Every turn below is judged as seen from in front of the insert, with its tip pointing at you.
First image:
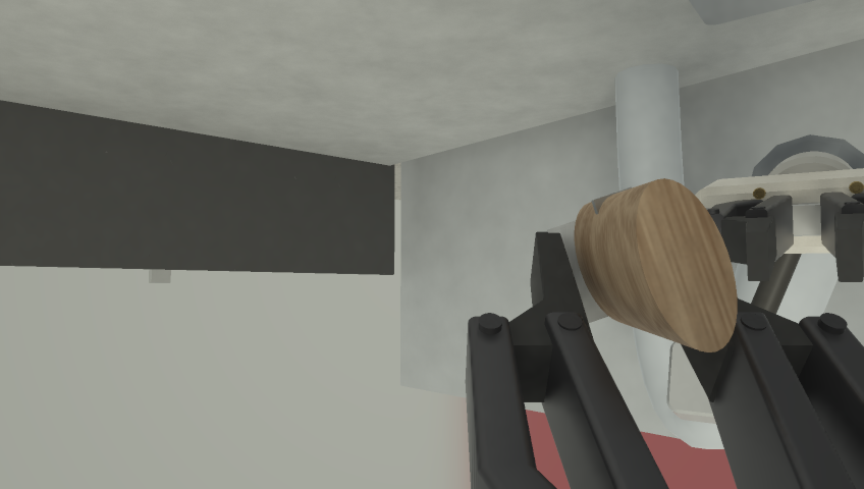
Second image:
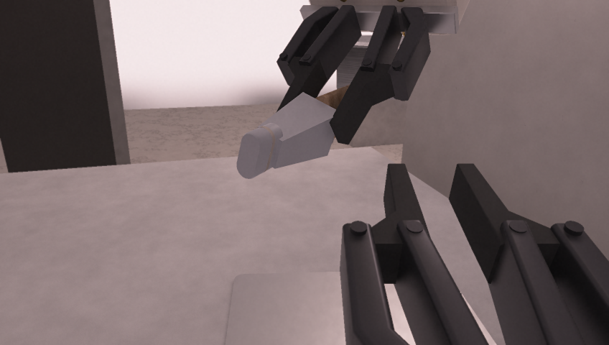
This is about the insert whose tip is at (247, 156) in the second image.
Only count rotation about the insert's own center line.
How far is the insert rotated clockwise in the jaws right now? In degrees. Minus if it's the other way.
19
